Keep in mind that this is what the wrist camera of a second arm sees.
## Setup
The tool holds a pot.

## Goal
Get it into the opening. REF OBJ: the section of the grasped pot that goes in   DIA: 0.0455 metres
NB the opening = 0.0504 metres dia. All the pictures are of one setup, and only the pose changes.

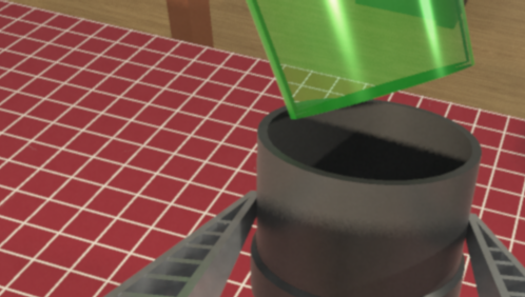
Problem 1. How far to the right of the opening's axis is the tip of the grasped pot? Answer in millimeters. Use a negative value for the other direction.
+1.6
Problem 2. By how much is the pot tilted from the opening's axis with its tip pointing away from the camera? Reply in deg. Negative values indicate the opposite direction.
-15
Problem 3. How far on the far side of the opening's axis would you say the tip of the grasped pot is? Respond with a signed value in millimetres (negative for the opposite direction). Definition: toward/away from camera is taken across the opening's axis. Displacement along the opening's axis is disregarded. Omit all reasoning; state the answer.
+1.7
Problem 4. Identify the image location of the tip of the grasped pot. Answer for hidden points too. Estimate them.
(382, 91)
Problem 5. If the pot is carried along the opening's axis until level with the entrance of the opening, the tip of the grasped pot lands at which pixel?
(377, 133)
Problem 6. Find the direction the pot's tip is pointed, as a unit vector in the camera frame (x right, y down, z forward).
[0.28, 0.92, 0.27]

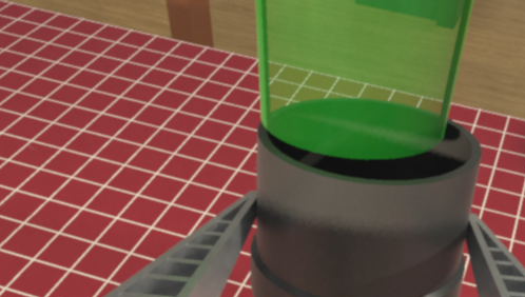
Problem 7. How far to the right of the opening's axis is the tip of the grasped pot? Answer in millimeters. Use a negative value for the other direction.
-4.6
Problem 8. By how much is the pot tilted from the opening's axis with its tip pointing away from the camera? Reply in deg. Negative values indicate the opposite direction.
0
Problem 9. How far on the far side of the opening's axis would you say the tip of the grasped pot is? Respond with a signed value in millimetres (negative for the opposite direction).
+4.1
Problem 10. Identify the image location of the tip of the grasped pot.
(353, 121)
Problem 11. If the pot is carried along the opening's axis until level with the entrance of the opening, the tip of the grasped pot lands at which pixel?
(353, 127)
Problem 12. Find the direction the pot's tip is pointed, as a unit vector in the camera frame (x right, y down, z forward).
[-0.10, 0.85, 0.52]

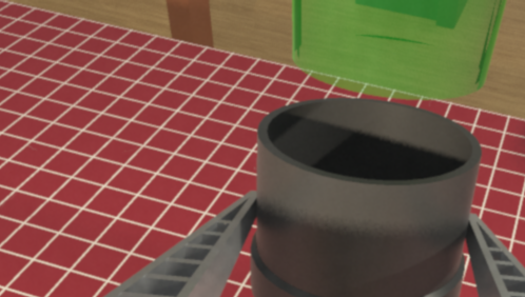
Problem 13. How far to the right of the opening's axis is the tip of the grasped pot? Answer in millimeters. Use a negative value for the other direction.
+2.7
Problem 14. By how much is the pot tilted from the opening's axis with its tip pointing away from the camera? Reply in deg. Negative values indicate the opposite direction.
+1
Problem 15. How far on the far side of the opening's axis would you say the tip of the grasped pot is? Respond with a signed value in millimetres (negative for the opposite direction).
+2.6
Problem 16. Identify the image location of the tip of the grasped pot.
(389, 65)
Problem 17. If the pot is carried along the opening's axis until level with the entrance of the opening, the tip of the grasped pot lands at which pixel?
(382, 132)
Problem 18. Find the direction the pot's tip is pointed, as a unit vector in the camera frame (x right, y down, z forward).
[-0.12, 0.84, 0.53]
